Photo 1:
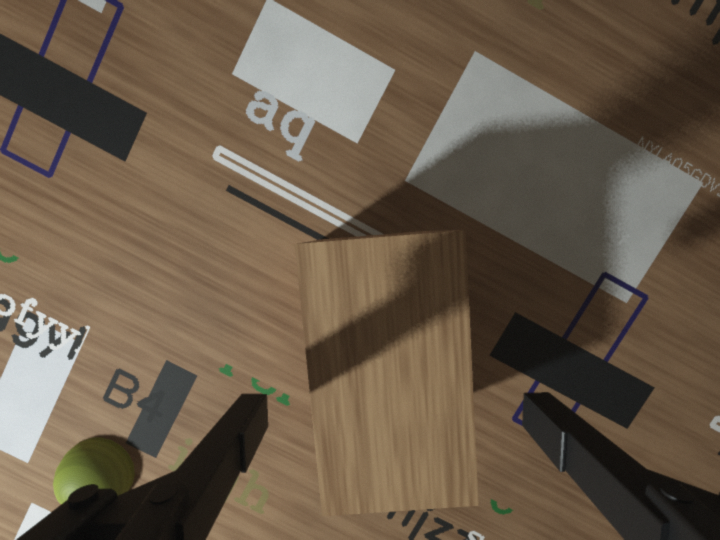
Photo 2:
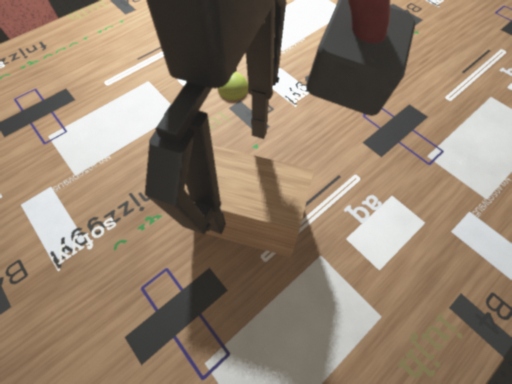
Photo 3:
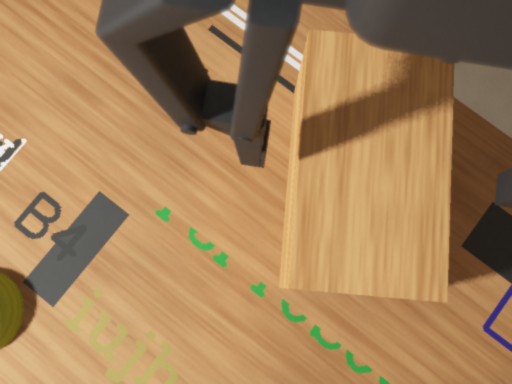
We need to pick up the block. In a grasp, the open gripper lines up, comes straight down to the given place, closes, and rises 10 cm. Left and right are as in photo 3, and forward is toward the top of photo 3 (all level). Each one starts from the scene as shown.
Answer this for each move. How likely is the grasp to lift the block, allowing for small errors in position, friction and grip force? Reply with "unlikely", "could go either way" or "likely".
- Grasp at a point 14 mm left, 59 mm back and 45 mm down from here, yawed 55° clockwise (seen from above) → unlikely
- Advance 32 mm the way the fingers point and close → likely
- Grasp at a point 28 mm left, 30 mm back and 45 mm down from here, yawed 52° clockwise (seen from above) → unlikely
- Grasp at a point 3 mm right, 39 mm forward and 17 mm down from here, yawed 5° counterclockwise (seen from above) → likely
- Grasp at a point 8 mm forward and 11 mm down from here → could go either way
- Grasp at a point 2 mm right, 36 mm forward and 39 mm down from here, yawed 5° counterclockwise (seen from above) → likely
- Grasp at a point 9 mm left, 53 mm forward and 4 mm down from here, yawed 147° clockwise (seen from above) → unlikely
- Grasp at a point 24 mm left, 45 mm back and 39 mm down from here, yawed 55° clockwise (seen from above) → unlikely
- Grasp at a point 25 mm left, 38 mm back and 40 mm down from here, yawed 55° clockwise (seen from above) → unlikely
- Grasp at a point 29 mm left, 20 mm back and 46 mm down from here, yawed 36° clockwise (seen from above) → unlikely
